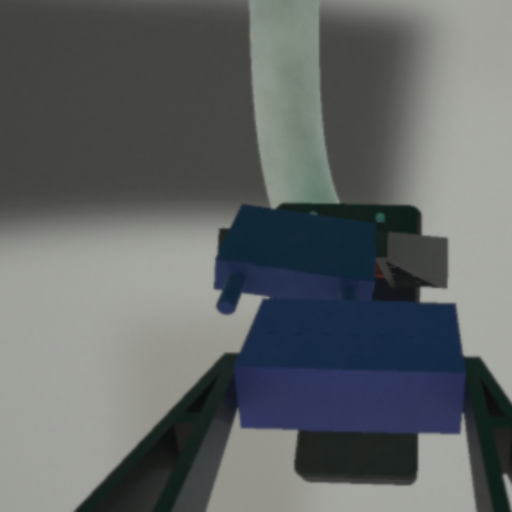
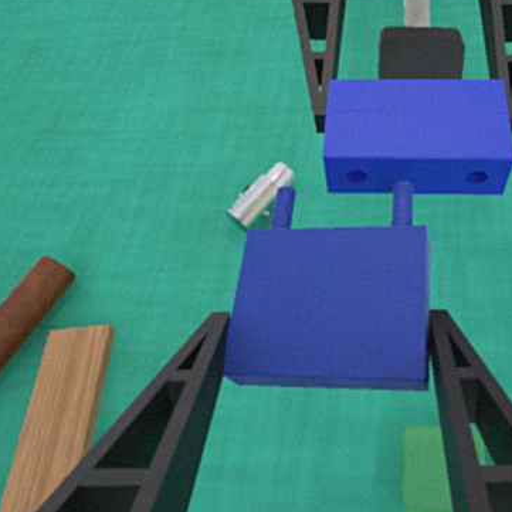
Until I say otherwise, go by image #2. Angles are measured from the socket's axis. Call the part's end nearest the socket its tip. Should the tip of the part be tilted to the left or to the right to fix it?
The tip should be tilted to the left.

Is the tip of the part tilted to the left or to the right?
The tip is tilted to the right.

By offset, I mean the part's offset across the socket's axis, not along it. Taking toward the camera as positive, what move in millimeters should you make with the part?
1.3 mm

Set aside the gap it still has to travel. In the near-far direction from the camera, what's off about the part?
It's too far from the camera.

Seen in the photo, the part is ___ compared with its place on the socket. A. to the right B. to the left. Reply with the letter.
B

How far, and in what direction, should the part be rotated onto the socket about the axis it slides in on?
9 degrees clockwise

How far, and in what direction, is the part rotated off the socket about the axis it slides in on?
9 degrees counterclockwise

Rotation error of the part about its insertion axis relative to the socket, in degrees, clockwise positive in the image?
-9

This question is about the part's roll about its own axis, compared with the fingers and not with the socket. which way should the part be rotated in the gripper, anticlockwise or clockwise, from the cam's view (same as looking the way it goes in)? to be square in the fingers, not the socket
clockwise

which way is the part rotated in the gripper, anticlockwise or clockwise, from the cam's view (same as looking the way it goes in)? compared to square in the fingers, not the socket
anticlockwise

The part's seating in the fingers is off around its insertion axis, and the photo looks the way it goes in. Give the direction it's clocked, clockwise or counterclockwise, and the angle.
counterclockwise, 10°

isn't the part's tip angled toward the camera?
yes

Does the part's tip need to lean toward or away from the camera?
It needs to lean away from the camera.

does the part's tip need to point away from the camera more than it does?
yes
